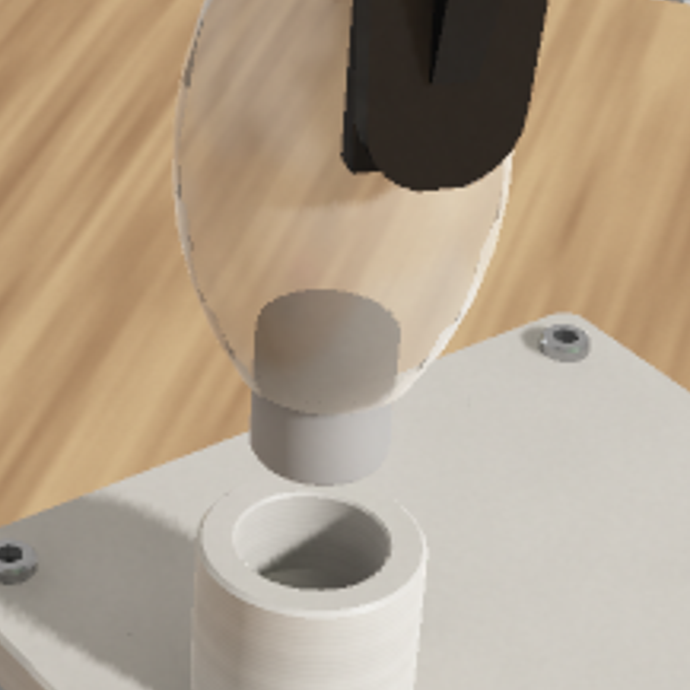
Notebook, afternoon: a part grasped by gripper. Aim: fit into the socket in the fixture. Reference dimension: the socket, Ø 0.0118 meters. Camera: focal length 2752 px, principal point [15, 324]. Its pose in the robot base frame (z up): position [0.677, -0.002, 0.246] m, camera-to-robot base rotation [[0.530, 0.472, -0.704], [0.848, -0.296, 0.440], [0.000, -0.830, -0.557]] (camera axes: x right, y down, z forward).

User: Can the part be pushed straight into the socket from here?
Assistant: Yes. It's lined up and straight, so slide it straight in.

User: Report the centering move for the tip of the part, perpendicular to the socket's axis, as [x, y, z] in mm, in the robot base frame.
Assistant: [0.0, 0.0, 0.0]

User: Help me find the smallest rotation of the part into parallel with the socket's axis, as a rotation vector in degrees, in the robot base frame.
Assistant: [0, 0, 0]

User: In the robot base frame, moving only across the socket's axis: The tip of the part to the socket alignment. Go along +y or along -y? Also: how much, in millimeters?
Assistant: 0.0 mm

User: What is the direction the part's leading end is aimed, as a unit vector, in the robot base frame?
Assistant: [0.00, 0.00, -1.00]

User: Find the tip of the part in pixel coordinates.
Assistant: [319, 445]

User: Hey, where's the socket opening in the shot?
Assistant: [311, 539]

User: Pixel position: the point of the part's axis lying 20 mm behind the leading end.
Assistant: [336, 219]

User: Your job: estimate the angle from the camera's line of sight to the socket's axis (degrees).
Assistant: 52 degrees

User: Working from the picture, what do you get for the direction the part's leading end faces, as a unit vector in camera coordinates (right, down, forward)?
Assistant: [0.00, 0.83, 0.56]

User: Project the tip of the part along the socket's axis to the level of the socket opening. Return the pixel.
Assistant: [311, 539]
